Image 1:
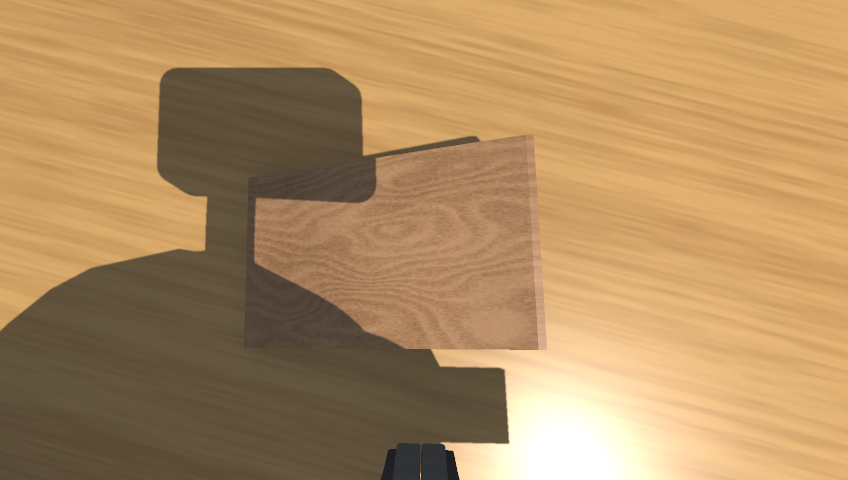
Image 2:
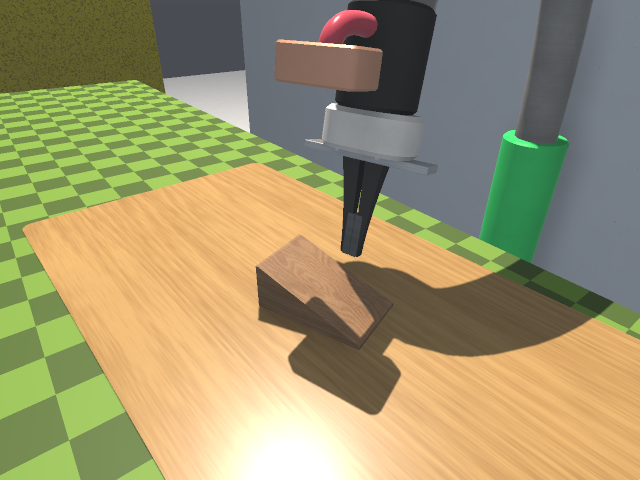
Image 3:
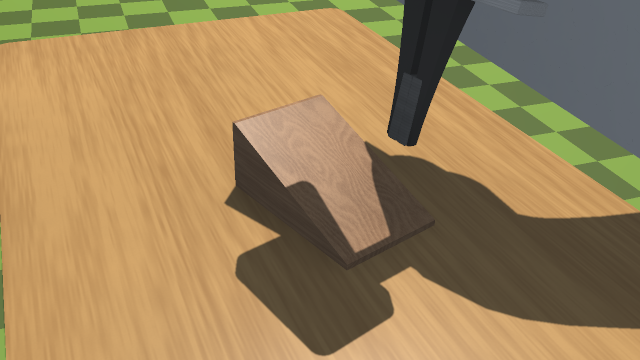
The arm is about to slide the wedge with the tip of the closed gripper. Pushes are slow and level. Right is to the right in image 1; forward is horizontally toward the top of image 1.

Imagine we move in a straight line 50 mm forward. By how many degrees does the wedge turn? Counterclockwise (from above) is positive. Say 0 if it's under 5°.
0

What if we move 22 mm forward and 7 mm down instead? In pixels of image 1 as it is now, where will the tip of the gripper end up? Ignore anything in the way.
(421, 370)
